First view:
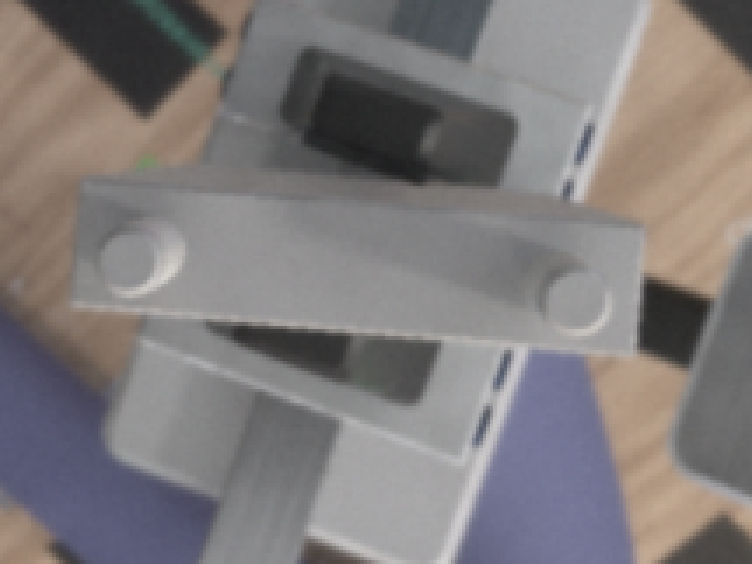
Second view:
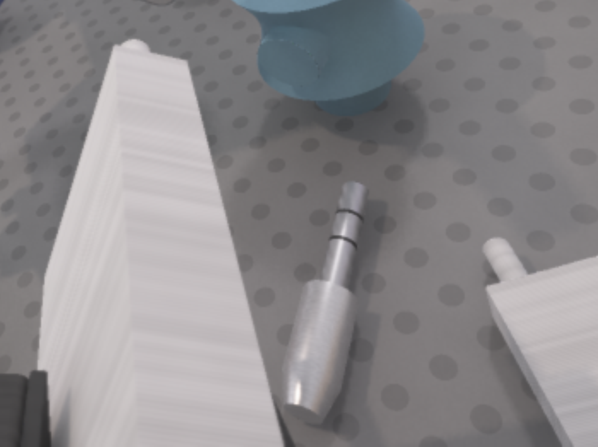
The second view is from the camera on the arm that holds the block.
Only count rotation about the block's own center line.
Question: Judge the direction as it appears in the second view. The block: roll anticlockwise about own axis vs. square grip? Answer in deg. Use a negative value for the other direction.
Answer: -15

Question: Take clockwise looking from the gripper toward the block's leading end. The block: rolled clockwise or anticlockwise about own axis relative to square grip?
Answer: Clockwise

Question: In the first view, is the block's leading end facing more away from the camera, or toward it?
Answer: Toward

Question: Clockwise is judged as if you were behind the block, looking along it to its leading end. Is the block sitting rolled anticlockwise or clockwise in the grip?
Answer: Clockwise
